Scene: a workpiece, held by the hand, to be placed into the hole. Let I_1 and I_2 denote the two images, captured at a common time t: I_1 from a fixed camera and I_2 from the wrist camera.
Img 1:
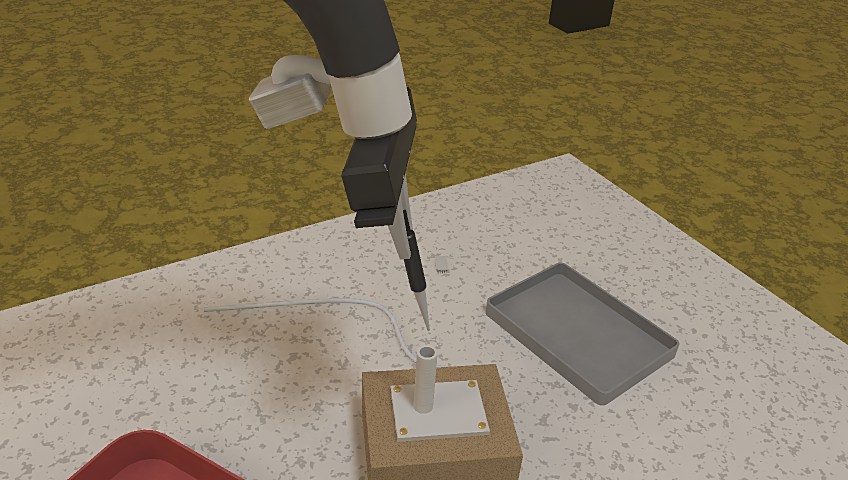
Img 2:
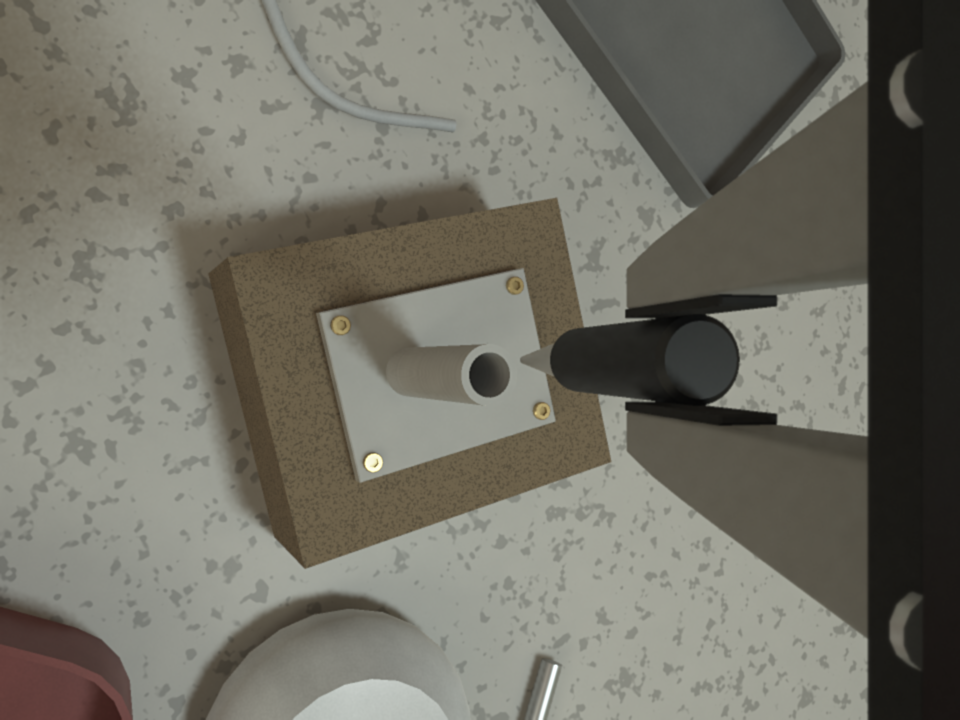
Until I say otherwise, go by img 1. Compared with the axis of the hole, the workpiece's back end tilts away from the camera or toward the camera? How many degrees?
away, 1°
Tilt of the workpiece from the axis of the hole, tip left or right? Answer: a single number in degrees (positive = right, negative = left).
13
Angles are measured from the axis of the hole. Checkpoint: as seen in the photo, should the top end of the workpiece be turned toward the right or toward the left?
right
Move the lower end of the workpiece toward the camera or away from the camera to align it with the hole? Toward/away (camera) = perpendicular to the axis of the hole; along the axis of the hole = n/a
toward
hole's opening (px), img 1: (427, 352)
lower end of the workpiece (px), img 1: (428, 330)
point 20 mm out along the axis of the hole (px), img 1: (428, 333)
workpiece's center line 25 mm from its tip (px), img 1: (422, 305)
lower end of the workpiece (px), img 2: (523, 359)
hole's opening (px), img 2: (489, 375)
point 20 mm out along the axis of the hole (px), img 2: (524, 376)
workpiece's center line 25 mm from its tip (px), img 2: (553, 359)
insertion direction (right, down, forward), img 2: [-0.42, 0.00, 0.91]
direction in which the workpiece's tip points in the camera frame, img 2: [-0.20, 0.00, 0.98]
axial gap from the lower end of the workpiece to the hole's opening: 20.1 mm
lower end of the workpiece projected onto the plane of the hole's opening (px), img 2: (488, 360)
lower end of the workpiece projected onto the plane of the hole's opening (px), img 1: (427, 348)
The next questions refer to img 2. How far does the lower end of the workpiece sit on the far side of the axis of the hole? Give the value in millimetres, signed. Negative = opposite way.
-0.4
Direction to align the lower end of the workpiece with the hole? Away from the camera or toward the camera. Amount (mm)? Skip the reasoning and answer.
away, 0.4 mm
